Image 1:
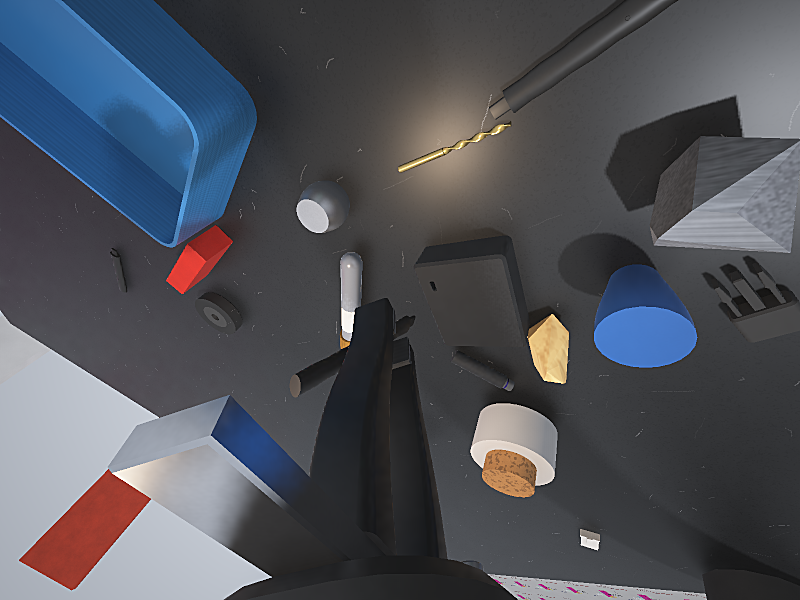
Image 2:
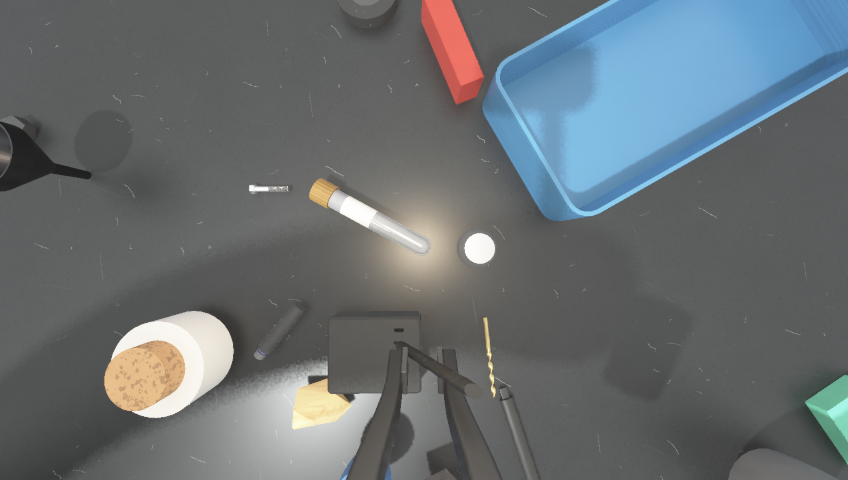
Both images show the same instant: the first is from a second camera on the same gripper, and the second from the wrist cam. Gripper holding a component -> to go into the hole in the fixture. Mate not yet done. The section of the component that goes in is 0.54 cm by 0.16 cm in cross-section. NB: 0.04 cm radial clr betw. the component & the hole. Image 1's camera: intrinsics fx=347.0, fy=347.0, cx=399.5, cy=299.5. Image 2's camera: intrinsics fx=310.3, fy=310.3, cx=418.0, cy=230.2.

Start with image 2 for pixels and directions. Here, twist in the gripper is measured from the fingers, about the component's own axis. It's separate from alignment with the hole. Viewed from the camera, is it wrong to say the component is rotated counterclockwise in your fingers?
Yes
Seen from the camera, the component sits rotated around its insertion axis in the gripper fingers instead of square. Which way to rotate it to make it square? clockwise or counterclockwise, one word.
counterclockwise
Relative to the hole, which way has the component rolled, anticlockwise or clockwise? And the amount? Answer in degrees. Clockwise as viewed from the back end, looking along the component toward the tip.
Unclear from this view: somewhere between 50° clockwise and 22° clockwise. A closer look or another angle would help.
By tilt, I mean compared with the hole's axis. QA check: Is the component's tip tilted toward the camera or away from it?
The tip is tilted 10° away from the camera.
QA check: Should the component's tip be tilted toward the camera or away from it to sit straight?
The tip should be tilted 10° toward the camera.
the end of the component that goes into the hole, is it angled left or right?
left
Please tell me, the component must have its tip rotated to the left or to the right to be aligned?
To the right.
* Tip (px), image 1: (413, 320)
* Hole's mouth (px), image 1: (433, 286)
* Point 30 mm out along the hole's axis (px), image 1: (413, 324)
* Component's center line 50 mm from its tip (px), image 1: (341, 360)
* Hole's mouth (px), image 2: (398, 330)
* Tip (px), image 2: (397, 343)
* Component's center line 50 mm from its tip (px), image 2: (443, 372)
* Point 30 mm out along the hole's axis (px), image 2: (395, 345)
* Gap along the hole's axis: 0.028 m
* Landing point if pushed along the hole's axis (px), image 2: (401, 329)
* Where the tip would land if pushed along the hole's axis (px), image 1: (431, 284)
